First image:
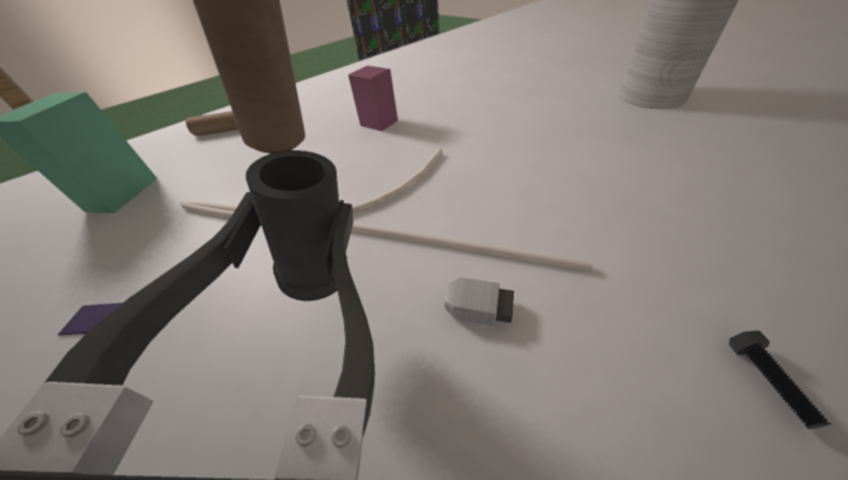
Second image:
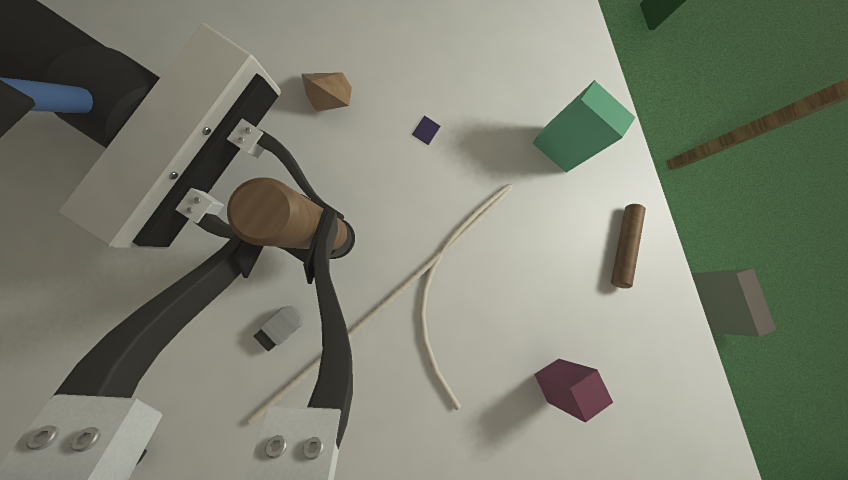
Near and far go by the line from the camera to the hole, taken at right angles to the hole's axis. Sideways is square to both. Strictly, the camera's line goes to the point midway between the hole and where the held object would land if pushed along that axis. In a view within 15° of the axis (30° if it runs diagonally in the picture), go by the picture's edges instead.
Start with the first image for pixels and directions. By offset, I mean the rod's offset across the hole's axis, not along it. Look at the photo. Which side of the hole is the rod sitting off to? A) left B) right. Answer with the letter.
A

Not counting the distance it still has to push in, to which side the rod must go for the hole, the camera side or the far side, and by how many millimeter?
To the camera side, 10.2 mm.

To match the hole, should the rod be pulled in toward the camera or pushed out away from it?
Pulled in

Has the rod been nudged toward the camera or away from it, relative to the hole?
Away from it

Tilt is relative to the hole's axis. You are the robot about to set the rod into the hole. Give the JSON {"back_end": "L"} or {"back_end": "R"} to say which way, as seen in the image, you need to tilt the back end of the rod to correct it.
{"back_end": "R"}

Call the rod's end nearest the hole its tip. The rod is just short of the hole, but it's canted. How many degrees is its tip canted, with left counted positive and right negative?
-2°
